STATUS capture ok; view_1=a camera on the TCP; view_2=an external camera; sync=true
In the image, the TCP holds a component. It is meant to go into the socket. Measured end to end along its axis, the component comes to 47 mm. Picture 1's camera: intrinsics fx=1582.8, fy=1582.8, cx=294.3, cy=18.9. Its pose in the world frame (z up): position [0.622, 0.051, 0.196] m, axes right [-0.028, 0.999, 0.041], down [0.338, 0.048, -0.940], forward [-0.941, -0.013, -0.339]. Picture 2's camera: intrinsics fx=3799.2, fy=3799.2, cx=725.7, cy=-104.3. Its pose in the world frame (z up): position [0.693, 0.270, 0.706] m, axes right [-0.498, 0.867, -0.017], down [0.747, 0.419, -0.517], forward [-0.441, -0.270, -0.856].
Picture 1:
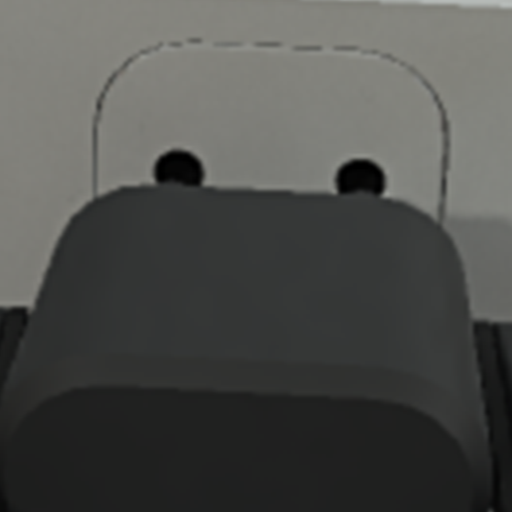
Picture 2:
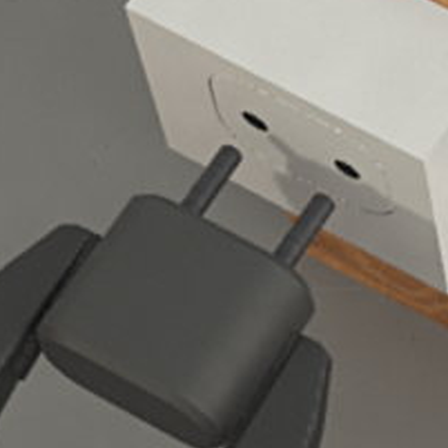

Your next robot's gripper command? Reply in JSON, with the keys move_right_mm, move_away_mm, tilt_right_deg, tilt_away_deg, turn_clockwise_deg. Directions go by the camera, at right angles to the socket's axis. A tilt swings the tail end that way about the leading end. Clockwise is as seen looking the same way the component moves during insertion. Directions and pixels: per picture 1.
{"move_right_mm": 0.0, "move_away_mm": 0.3, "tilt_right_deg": 0, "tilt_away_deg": 0, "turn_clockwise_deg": 0}
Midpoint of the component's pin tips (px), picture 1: (266,203)
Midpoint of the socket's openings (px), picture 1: (269,177)
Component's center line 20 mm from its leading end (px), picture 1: (256,304)
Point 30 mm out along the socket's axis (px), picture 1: (254,326)
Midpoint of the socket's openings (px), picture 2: (300,145)
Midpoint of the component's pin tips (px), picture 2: (279,174)
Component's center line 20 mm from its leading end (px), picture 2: (215,266)
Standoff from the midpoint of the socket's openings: 6.6 mm
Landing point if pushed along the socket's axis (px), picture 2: (300,144)
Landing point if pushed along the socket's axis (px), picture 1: (269,175)
